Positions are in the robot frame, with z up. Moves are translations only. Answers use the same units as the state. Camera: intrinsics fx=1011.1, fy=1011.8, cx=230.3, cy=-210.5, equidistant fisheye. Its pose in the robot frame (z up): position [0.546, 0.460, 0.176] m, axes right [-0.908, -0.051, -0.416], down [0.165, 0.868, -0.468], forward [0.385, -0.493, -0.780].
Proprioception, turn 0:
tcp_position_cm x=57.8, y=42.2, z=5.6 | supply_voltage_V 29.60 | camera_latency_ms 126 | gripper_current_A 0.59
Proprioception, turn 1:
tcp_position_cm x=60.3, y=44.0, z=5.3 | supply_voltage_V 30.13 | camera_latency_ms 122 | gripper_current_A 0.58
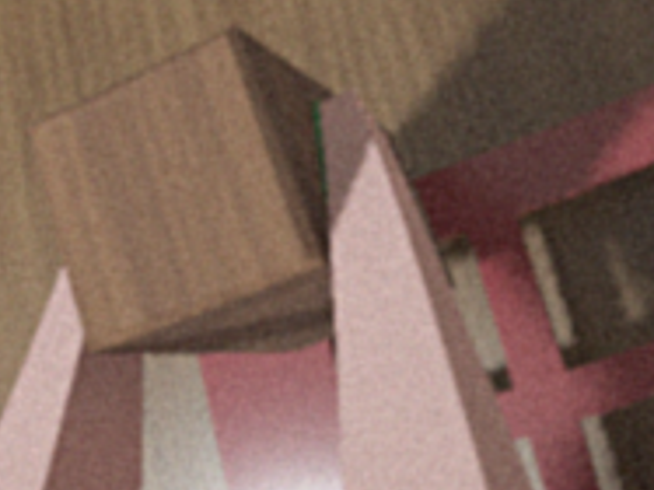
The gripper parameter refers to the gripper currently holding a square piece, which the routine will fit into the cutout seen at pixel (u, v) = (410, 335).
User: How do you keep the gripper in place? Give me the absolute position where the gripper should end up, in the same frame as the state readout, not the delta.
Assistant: x=60.3, y=44.0, z=5.3
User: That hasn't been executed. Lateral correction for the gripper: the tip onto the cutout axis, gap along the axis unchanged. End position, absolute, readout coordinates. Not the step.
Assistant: x=59.7, y=45.6, z=5.3
